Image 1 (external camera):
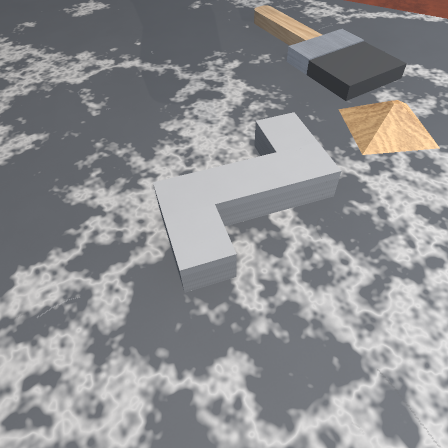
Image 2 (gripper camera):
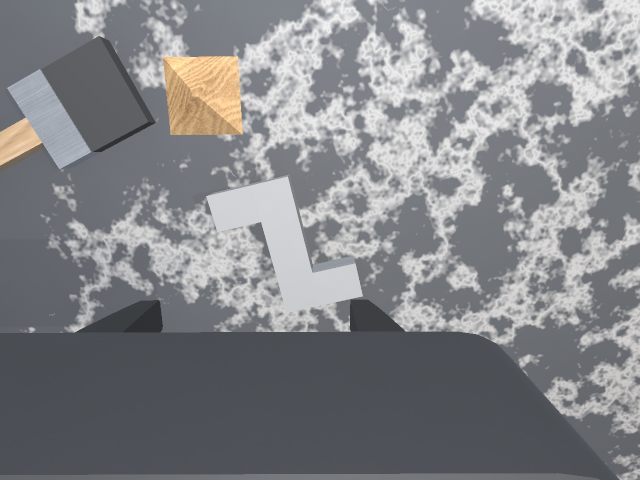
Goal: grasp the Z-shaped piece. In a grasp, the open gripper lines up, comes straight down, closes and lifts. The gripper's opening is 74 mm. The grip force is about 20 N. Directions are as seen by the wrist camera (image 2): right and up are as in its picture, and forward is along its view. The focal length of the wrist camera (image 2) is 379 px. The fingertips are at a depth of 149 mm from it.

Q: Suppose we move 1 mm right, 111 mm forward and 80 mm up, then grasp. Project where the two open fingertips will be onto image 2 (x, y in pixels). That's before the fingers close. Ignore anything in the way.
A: [230, 166] and [338, 166]

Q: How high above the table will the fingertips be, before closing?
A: 12 mm

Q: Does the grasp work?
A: No.

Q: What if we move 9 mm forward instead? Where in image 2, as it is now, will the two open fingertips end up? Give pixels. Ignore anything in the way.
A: [170, 310] and [348, 309]

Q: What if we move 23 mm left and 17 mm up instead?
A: [103, 270] and [292, 269]
